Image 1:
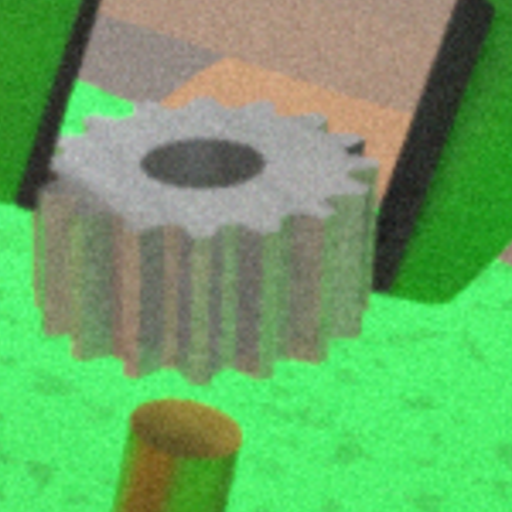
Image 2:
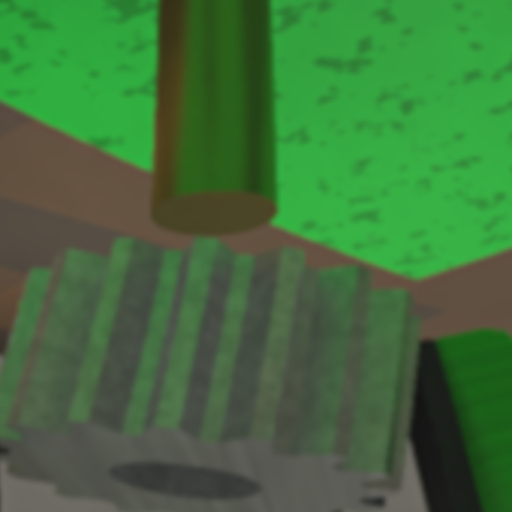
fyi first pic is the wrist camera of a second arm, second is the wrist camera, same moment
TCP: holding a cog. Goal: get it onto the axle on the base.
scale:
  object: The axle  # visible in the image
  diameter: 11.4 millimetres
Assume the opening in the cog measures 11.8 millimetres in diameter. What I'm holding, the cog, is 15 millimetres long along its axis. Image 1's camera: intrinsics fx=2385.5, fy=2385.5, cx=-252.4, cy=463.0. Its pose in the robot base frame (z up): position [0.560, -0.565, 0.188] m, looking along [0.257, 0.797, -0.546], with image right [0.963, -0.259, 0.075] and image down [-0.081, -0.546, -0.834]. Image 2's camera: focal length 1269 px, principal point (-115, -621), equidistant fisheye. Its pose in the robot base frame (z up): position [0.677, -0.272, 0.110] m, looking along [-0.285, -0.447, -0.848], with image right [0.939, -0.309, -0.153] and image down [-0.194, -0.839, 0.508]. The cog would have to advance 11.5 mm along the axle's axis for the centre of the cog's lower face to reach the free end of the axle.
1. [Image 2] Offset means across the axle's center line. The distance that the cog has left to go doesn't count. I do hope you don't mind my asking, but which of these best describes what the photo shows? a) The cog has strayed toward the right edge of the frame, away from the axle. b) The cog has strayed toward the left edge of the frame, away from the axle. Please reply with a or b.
a

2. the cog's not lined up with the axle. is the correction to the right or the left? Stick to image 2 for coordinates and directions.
to the left

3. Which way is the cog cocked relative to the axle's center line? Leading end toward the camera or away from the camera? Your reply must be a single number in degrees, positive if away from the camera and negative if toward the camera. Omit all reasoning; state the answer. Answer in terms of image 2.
4

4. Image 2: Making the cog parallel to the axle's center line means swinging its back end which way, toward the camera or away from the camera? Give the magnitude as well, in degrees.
away, 4 degrees

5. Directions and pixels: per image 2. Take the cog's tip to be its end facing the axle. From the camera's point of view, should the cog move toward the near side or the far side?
Toward the far side.
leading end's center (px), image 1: (199, 304)
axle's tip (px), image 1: (185, 428)
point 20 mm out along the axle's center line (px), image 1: (222, 251)
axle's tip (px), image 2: (214, 214)
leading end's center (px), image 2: (220, 314)
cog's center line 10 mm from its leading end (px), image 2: (198, 423)
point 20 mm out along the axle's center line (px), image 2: (207, 420)
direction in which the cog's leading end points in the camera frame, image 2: [0.30, -0.46, 0.83]
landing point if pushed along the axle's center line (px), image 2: (223, 194)
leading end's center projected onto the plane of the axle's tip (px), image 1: (179, 403)
